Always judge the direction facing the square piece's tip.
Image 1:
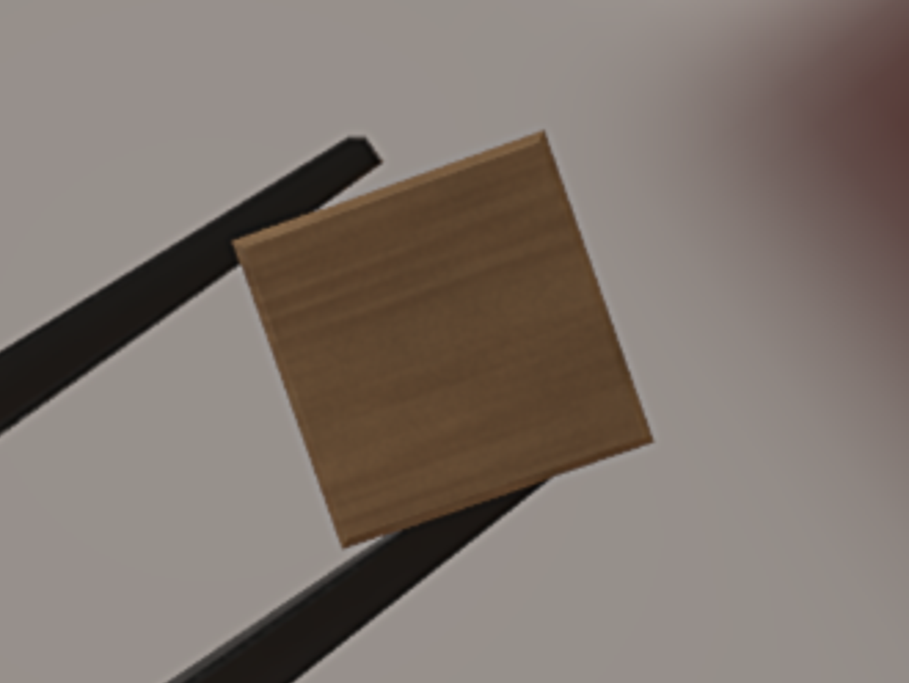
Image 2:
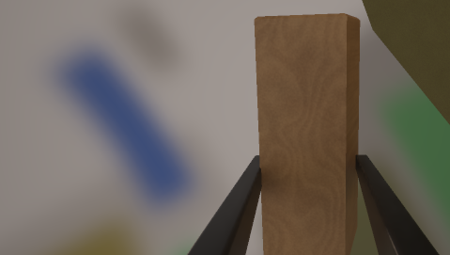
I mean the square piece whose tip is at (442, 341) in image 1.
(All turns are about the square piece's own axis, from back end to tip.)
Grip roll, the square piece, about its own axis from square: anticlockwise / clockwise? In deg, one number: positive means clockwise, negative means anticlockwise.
15.6
